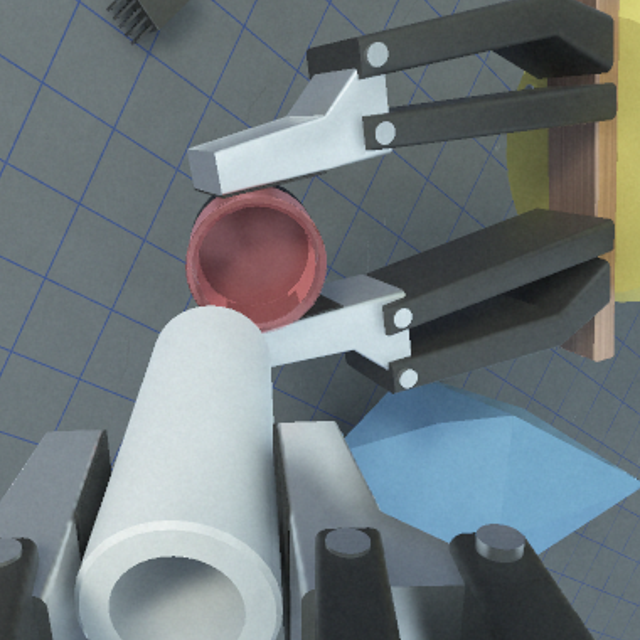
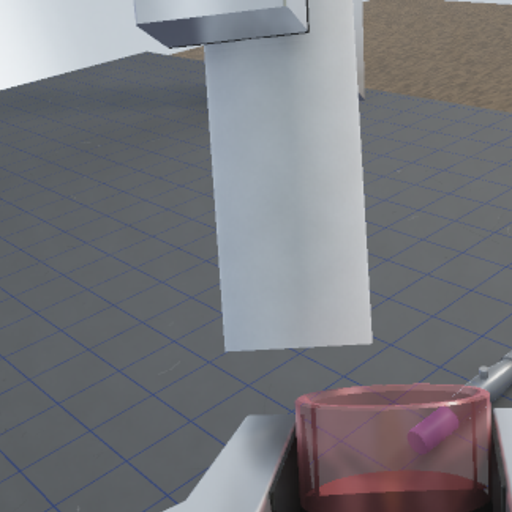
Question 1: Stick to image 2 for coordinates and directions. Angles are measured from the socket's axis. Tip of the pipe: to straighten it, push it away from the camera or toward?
Away
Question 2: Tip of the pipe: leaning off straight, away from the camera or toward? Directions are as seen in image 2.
Toward
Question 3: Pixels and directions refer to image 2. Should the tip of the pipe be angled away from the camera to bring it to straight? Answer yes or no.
yes
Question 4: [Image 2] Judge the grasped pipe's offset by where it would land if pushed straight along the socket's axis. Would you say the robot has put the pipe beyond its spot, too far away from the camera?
Yes
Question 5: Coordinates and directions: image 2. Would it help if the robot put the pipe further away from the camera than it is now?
No
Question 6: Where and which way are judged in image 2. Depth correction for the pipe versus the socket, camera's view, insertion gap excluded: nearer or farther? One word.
nearer
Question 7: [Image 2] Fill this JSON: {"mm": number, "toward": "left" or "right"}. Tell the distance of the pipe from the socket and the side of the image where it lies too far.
{"mm": 14, "toward": "left"}
